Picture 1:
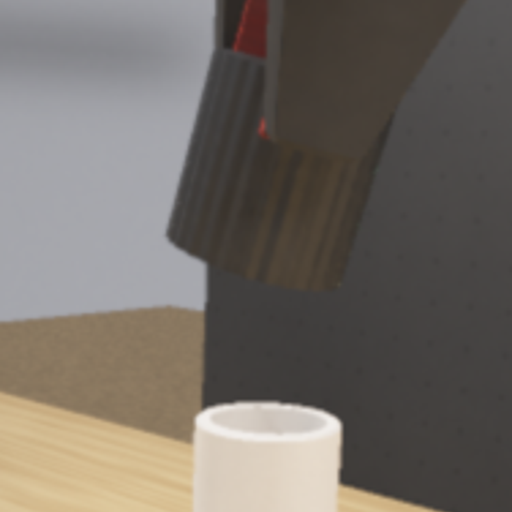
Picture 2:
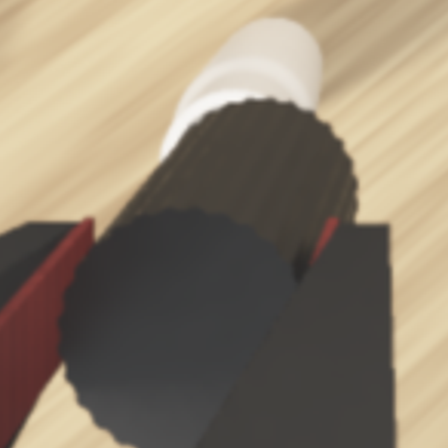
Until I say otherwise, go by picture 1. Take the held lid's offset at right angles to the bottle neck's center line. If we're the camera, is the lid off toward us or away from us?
away from us
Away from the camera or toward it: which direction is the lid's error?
Away from the camera.
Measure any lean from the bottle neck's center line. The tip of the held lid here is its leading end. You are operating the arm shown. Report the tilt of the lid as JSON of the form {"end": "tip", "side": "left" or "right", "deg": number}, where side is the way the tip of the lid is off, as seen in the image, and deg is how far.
{"end": "tip", "side": "left", "deg": 13.5}
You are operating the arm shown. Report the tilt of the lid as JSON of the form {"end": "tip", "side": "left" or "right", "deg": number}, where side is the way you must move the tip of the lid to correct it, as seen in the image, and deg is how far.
{"end": "tip", "side": "right", "deg": 13.5}
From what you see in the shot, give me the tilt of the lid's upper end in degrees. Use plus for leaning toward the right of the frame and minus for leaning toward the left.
13.5°
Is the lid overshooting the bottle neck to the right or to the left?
left
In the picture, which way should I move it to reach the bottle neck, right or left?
right
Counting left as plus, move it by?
-3.1 mm
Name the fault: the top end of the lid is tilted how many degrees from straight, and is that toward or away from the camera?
7.9 degrees toward the camera
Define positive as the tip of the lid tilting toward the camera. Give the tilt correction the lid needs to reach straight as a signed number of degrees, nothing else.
7.9
